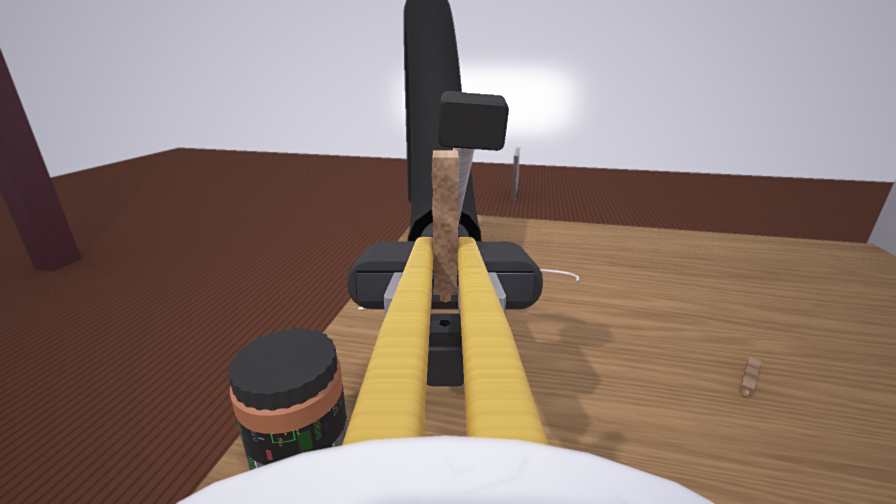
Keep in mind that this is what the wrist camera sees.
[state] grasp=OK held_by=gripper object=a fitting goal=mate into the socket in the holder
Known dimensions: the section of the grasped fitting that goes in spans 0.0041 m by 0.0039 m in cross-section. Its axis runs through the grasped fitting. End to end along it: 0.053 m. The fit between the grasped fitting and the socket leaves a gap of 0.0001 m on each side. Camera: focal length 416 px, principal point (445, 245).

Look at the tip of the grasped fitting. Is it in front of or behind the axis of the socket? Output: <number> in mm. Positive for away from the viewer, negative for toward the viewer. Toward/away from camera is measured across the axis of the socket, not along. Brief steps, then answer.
Leading end at (445, 299), socket at (444, 322)
Gap along the axis ≈ 7.2 mm
Pushed straight in, it lands at (445, 315)
Its miss has a component of 7.0 px away from the viewer
Scale that way ≈ 1.62 px/mm
Offset = 7.0 / 1.62 = 4.3 mm
So: 4.3

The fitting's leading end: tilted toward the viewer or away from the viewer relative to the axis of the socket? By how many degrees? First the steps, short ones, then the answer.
Leading end at (445, 299)
50 mm back along its center line: (445, 165)
If it were straight, that would be at (445, 164)
The difference has a component of 0.7 px toward the viewer
At about 0.83 px/mm, that's 0.7 / 0.83 = 0.8 mm
Its back end leans asin(0.8 / 50) = 1° that way, so its leading end points away from the viewer
So: 1° away

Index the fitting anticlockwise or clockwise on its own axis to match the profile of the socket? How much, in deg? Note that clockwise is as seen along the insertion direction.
Hard to tell from this view: somewhere between 27° clockwise and 8° anticlockwise. A closer look or another angle would help.

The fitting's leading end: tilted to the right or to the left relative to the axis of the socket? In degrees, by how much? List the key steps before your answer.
Leading end at (445, 299)
50 mm back along its center line: (445, 165)
If it were straight, that would be at (445, 164)
The difference has a component of 0.2 px to the left
At about 3.21 px/mm, that's 0.2 / 3.21 = 0.1 mm
Its back end leans asin(0.1 / 50) = 0° that way
So: 0°
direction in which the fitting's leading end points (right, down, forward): [0.00, 0.89, 0.45]
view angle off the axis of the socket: 54°
